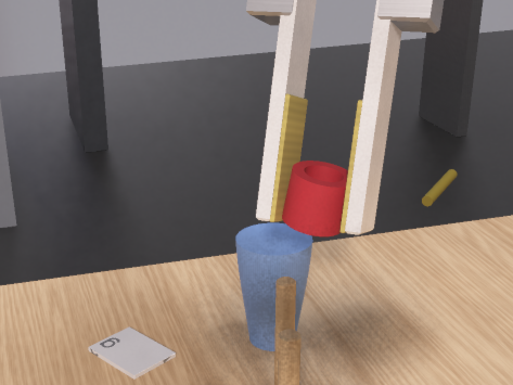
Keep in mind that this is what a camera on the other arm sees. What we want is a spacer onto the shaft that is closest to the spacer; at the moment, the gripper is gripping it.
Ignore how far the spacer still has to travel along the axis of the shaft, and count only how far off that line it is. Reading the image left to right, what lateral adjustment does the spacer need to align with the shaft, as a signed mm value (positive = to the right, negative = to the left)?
-8 mm

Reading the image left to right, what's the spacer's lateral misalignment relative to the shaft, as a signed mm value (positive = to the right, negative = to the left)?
+8 mm

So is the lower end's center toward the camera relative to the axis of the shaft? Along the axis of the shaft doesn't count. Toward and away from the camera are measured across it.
No

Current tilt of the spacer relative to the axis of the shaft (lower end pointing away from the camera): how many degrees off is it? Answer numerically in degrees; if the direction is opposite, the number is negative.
1.3

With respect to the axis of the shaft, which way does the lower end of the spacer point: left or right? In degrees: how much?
Left, 10.2°

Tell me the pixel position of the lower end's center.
[312, 222]

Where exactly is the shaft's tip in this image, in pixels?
[286, 280]

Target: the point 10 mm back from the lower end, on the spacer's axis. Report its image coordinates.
[319, 194]

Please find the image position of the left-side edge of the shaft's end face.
[278, 280]

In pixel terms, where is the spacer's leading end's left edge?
[281, 216]

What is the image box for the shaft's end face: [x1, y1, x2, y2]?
[278, 276, 294, 284]

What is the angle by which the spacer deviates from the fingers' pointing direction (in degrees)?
20.2°

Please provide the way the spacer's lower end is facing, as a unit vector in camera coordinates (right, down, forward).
[-0.13, 0.88, 0.47]

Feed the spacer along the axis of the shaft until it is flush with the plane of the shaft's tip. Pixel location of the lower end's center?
[310, 274]

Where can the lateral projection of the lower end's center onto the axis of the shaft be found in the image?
[287, 227]
